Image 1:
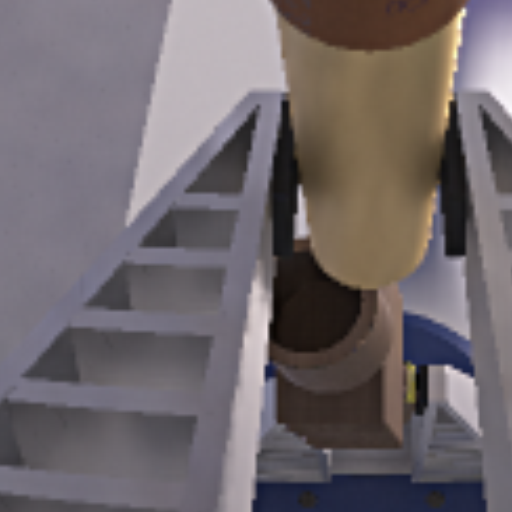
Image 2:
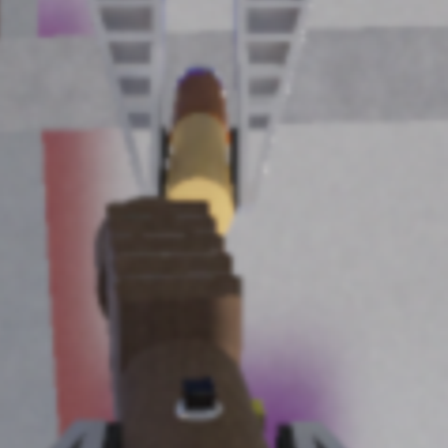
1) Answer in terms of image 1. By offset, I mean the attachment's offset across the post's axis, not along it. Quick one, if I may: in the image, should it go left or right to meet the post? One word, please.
right
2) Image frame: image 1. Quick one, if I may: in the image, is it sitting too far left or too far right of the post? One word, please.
left
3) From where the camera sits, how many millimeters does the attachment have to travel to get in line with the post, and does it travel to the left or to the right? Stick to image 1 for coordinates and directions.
8.6 mm, to the right
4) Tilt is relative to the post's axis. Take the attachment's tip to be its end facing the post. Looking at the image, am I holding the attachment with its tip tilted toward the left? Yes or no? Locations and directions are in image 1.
Yes
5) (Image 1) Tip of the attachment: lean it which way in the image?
Right
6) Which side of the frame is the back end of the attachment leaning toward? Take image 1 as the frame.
Right
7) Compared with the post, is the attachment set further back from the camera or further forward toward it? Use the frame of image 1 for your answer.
Further forward
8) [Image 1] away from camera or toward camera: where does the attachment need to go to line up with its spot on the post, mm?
away from camera, 0.9 mm
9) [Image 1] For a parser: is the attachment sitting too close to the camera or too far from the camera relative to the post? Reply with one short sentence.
It is too close to the camera.
